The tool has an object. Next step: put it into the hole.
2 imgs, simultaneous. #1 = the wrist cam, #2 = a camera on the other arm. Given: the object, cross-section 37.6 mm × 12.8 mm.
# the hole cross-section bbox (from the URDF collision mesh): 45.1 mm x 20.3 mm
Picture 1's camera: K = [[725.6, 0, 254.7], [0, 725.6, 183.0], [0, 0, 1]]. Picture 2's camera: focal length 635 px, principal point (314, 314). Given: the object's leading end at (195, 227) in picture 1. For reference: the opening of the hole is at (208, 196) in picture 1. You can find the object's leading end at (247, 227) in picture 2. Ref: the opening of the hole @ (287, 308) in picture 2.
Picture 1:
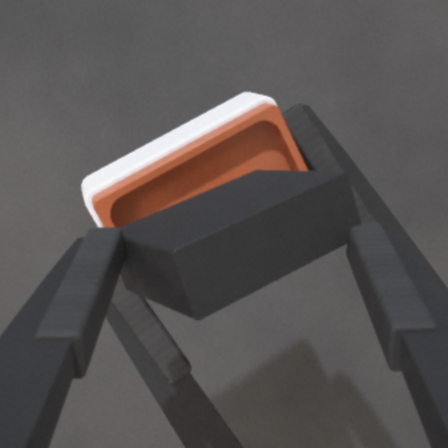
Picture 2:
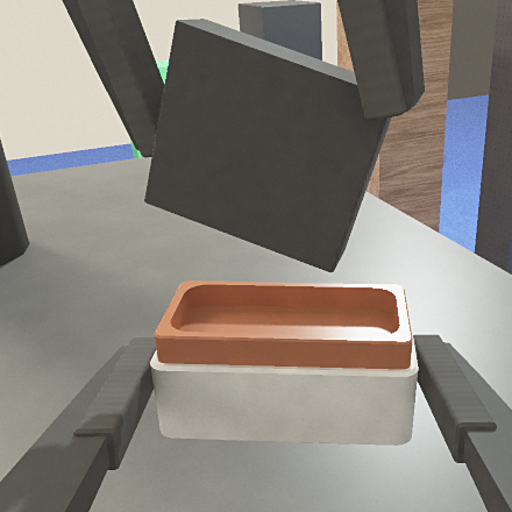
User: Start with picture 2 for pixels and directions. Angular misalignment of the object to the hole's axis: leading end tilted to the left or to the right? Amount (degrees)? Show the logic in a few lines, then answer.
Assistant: Leading end at (247, 227)
30 mm back along its center line: (289, 68)
If it were straight, that would be at (237, 59)
The difference has a component of 51.3 px to the right
At about 5.93 px/mm, that's 51.3 / 5.93 = 8.7 mm
Its rear end leans asin(8.7 / 30) = 17° that way, so its leading end points to the left
=> Left, 17°
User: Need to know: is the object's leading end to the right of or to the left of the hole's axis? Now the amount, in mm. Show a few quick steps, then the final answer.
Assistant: Leading end at (247, 227), hole at (287, 308)
Gap along the axis ≈ 17.4 mm
Pushed straight in, it lands at (252, 306)
Its miss has a component of 34.8 px to the left
Scale that way ≈ 4.9 px/mm
Offset = 34.8 / 4.9 = 7.1 mm
=> Left, 7.1 mm
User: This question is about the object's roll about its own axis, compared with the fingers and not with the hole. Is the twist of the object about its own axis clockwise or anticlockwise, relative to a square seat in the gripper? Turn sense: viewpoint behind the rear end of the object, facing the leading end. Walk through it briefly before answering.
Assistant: Across its leading end, its midline runs from (157, 193) to (339, 261)
Square in the fingers, that would run from (175, 187) to (328, 271)
So it's rolled about 19° anticlockwise
=> Anticlockwise
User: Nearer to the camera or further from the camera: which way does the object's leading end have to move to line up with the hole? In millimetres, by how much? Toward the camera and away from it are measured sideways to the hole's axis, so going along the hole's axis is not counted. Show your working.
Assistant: Picture 2: leading end at (247, 227), hole at (287, 308)
Picture 1: leading end at (195, 227), hole at (208, 196)
Let g be the gap along the axis, d the offset away from picture 2's camera, and s the offset to the right in picture 2
s ≈ -7.1 mm
In picture 2 it looks 15.8 mm out along the axis: 0.88 g + 0.48 d + 0.01 s = 15.8
In picture 1 it looks 2.5 mm out along the axis: 0.29 g - 0.94 d + 0.18 s = 2.5
Solving: g = 17.3 mm, d = 1.3 mm
=> Nearer, 1.3 mm
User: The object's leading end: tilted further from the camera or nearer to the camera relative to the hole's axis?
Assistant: Further
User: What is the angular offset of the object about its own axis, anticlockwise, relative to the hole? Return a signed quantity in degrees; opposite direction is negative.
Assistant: -10
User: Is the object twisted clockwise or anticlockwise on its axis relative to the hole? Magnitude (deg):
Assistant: Clockwise, 10°
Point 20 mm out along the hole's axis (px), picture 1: (228, 214)
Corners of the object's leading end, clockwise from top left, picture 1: (105, 233), (258, 168), (274, 221), (126, 291)
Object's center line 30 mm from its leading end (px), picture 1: (270, 241)
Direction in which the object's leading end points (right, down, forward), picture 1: [-0.51, -0.03, 0.86]
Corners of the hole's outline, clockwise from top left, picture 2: (188, 284), (395, 288), (401, 336), (165, 331)
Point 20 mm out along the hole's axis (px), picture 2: (284, 215)
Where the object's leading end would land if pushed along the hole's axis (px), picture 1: (181, 209)
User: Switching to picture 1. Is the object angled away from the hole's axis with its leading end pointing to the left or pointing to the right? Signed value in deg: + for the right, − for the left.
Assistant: -15
